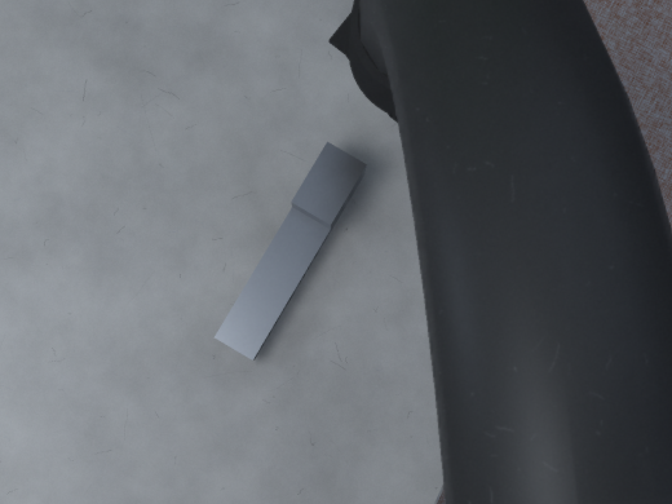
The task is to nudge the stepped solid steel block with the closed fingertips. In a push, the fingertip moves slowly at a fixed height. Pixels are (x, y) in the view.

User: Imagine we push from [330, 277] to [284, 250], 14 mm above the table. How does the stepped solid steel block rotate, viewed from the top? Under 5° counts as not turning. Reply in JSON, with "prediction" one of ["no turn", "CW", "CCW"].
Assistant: {"prediction": "CW"}
